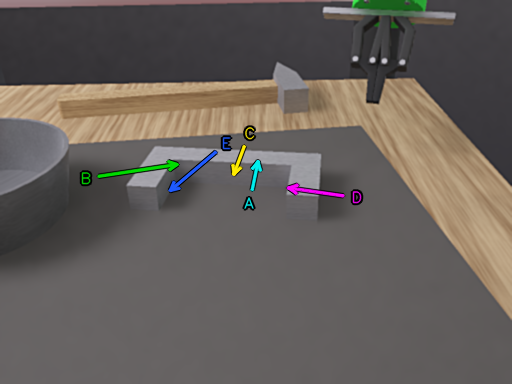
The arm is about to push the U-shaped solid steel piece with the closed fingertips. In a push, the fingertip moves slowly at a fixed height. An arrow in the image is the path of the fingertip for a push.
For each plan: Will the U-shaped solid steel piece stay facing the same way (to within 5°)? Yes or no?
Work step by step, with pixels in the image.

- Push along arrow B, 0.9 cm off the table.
Center of mass: (231, 174)
Path: (98, 176) to (177, 164)
Looking along the push, its line passes 3.7 cm left of the center of mass.
Pushing on the left turns it clockwise.
Answer: No
